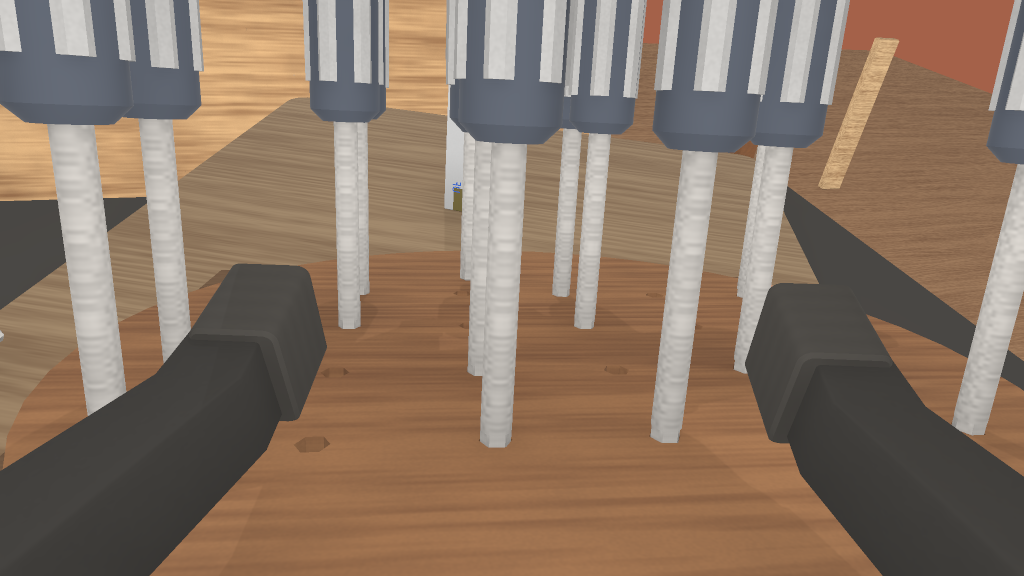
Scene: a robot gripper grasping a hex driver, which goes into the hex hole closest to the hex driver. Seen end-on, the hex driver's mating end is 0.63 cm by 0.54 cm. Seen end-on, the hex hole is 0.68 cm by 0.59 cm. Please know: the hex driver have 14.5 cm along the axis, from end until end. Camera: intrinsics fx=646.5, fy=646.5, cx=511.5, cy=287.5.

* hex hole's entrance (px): (462, 293)
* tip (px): (468, 278)
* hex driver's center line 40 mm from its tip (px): (472, 168)
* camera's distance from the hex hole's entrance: 22.9 cm
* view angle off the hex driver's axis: 75.1°
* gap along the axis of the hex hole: 2.7 mm
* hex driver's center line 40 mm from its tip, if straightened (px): (472, 168)
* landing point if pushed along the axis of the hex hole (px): (468, 285)

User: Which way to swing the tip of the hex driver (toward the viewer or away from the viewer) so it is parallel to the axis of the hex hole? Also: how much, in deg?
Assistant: 0.0°

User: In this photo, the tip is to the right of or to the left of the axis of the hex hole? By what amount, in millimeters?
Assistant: right, 1.9 mm

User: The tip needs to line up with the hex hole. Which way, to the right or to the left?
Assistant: left

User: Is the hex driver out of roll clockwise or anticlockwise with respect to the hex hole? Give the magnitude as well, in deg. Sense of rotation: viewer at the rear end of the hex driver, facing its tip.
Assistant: Can't tell exactly from this view: probably between 3.0° clockwise and 25.0° anticlockwise. A closer look or another angle would help.

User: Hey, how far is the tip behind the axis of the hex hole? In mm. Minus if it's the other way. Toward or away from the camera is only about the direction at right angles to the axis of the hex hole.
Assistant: 10.3

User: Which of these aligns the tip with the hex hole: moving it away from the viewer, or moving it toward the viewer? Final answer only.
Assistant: toward
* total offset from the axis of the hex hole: 10.5 mm
